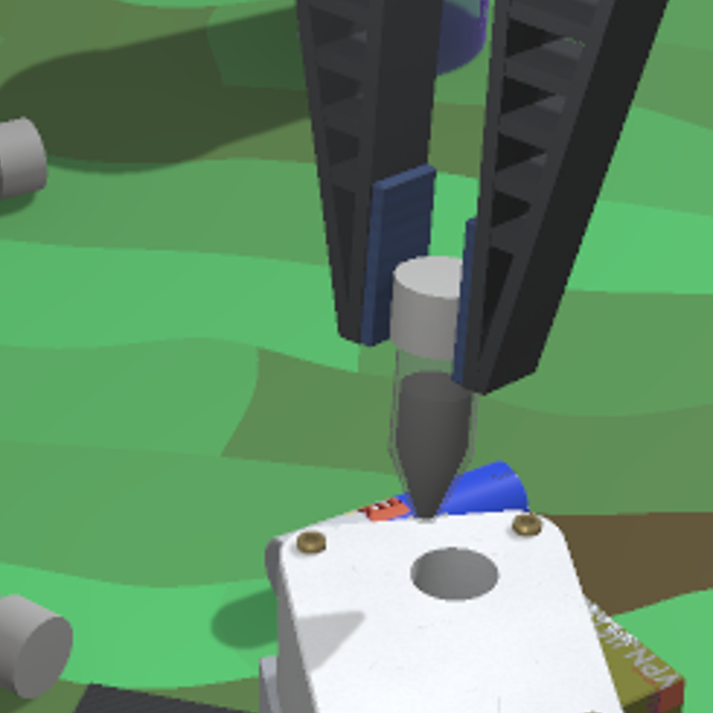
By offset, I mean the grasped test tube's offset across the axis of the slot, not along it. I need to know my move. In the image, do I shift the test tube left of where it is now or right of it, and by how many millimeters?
Right of it, 5.0 mm

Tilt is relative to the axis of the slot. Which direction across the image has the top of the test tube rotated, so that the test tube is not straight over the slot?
Right

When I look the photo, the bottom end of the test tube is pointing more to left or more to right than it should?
left

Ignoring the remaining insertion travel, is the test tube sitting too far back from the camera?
No.

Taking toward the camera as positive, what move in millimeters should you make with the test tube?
-2.2 mm

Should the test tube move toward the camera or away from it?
away

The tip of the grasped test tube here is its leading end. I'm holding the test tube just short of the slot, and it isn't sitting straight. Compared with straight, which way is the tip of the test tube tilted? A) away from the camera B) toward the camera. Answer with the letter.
B

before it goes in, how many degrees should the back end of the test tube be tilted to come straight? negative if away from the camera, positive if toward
+9°
